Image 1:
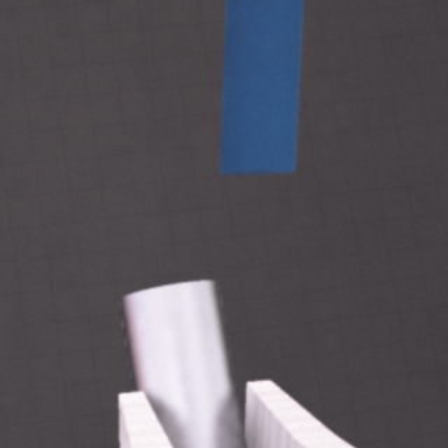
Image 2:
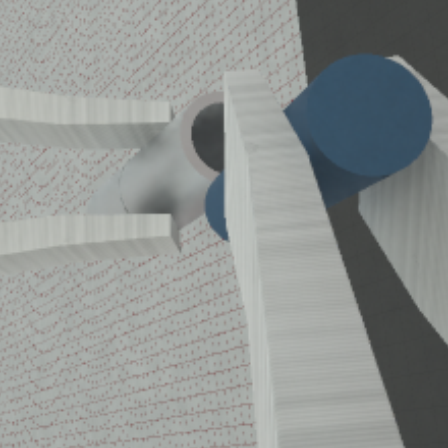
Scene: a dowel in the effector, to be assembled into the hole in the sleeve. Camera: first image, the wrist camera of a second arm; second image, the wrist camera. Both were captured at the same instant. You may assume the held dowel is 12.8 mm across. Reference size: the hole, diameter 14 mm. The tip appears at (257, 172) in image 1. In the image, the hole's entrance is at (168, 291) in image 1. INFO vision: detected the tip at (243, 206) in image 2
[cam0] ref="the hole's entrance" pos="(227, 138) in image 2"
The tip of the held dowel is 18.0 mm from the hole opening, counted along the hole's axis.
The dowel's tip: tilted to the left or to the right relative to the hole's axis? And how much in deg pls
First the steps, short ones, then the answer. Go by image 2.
Tip at (243, 206)
50 mm back along its center line: (314, 154)
If it were straight, that would be at (401, 108)
The difference has a component of 86.5 px to the left
At about 7.46 px/mm, that's 86.5 / 7.46 = 11.6 mm
Its back end leans asin(11.6 / 50) = 13° that way, so its tip points to the right
So: 13 degrees right
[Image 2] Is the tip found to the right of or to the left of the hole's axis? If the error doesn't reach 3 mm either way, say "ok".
Left
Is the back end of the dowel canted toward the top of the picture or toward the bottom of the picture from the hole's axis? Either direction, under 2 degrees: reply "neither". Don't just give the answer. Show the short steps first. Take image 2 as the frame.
Tip at (243, 206)
50 mm back along its center line: (314, 154)
If it were straight, that would be at (401, 108)
The difference has a component of 48.0 px toward the bottom of the picture
At about 7.76 px/mm, that's 48.0 / 7.76 = 6.2 mm
Its back end leans asin(6.2 / 50) = 7° that way, so its tip points toward the top of the picture
So: Down
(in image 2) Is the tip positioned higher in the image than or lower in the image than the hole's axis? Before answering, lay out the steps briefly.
Tip at (243, 206), hole at (227, 138)
Gap along the axis ≈ 18.0 mm
Pushed straight in, it lands at (203, 231)
Its miss has a component of 95.1 px toward the bottom of the picture
Scale that way ≈ 5.39 px/mm
Offset = 95.1 / 5.39 = 17.6 mm
So: Lower
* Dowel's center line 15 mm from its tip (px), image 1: (260, 84)
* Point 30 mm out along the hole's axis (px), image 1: (142, 131)
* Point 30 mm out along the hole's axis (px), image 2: (298, 82)
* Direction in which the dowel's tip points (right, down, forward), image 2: [0.03, 0.25, 0.97]
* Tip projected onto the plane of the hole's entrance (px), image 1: (274, 272)
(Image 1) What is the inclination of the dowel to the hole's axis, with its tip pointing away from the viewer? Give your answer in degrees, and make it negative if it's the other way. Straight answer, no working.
11
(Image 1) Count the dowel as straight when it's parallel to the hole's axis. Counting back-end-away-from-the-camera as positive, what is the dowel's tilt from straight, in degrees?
-11 degrees
